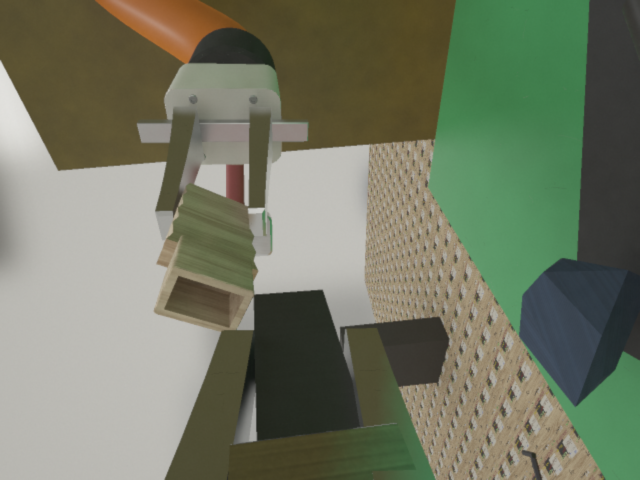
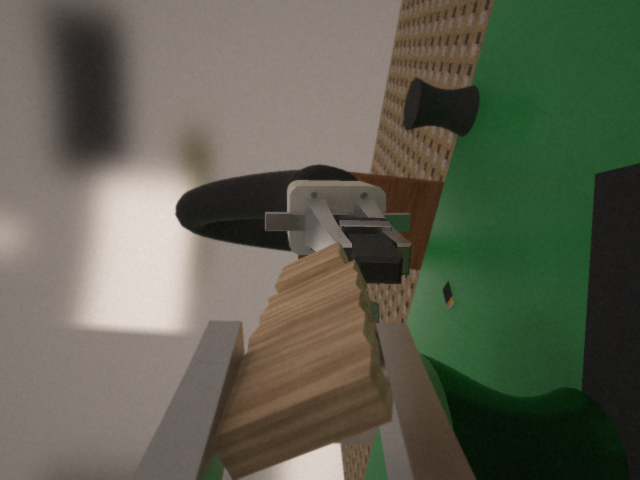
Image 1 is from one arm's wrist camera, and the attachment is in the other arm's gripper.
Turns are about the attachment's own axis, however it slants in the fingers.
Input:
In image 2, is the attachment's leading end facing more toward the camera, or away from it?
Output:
Away

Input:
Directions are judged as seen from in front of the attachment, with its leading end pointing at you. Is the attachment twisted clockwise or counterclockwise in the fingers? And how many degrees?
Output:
27° clockwise

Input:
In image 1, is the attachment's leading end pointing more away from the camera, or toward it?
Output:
Toward

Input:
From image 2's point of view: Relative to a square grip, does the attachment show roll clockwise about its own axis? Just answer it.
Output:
No
